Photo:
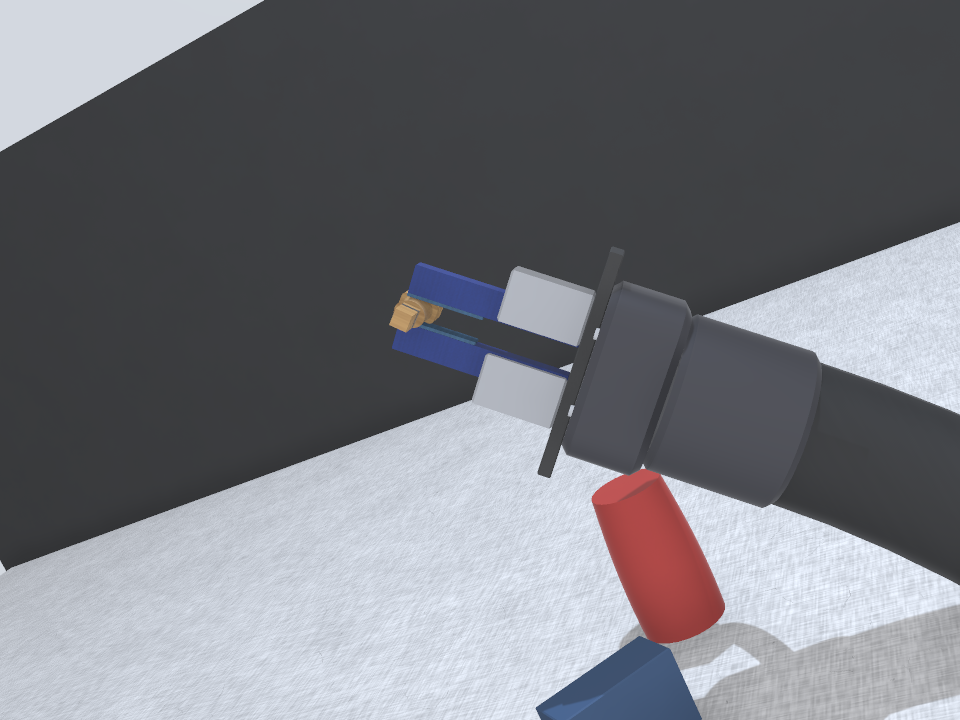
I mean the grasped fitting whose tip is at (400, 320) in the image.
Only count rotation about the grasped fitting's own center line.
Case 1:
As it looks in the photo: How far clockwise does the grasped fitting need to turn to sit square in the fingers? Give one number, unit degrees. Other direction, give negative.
-6
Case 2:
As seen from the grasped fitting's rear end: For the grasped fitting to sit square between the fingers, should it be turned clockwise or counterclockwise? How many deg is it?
6° clockwise
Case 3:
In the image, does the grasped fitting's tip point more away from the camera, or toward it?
Toward
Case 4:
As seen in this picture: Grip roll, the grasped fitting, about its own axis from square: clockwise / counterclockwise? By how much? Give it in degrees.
6° clockwise
